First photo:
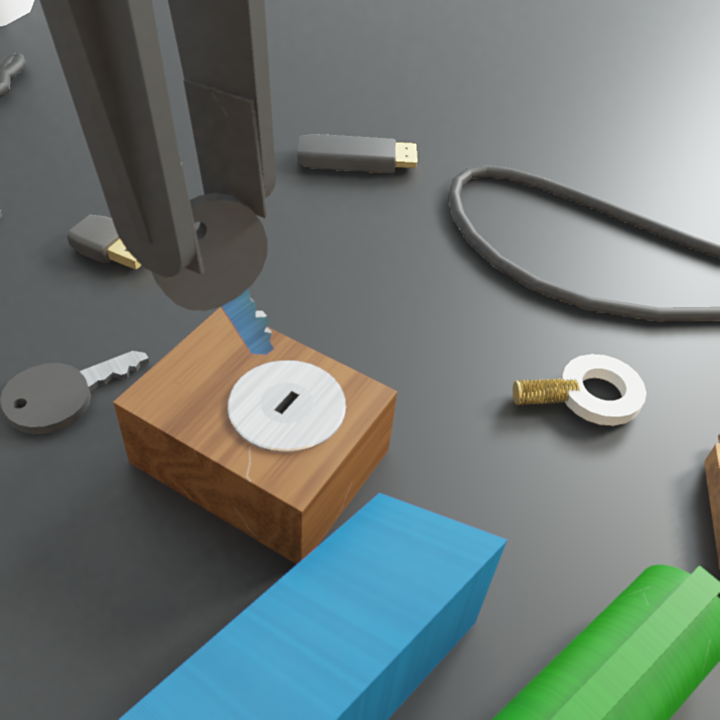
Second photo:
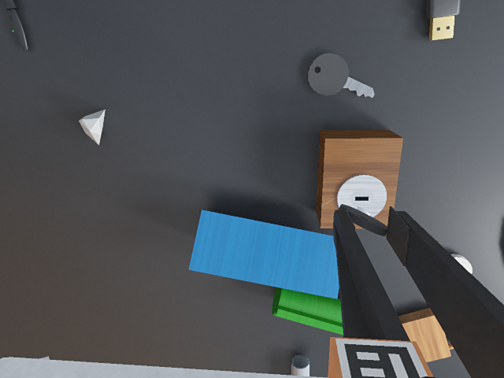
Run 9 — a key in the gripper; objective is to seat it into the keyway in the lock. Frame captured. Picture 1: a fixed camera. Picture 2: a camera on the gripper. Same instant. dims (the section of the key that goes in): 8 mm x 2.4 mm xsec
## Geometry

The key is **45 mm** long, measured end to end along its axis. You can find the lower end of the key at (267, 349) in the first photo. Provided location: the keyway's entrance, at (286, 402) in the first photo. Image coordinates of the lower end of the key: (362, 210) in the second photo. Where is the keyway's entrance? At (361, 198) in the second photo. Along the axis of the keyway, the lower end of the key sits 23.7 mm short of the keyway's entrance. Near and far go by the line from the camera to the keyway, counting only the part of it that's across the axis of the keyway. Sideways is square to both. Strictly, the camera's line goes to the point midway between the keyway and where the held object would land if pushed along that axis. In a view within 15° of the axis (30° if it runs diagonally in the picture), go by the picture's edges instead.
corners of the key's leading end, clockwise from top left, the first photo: (261, 349), (269, 343), (274, 348), (266, 354)
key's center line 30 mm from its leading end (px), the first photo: (214, 261)
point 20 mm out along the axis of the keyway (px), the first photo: (286, 350)
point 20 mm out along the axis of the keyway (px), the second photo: (369, 211)
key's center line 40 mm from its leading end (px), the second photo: (362, 222)
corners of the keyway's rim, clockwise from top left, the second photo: (355, 196), (368, 196), (368, 200), (354, 200)
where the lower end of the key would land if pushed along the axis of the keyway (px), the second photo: (353, 195)
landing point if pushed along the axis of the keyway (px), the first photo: (270, 411)
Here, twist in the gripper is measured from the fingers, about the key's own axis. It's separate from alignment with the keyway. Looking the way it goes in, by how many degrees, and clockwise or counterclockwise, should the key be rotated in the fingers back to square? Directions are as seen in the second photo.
It should be rotated 25° counterclockwise back to square.
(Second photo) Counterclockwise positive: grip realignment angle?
+25°
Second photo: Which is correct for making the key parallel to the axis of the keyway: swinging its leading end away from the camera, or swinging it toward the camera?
toward
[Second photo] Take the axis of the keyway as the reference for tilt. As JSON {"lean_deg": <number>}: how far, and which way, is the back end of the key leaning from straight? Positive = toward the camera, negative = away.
{"lean_deg": 20}
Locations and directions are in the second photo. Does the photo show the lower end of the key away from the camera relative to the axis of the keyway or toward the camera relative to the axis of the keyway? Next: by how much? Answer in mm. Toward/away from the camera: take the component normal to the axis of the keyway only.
toward, 4.3 mm
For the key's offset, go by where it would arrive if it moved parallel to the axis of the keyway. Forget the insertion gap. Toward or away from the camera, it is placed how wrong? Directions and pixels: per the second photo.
Too much toward the camera
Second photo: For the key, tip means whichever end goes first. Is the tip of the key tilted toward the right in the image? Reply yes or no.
yes
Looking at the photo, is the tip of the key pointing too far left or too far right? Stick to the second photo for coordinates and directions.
It's pointing too far right.
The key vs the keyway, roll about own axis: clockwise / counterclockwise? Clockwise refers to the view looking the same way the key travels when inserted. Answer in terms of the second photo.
clockwise
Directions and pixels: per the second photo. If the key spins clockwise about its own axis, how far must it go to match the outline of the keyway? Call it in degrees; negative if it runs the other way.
-24
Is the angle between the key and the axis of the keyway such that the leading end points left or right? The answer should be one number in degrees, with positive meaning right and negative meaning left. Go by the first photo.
21
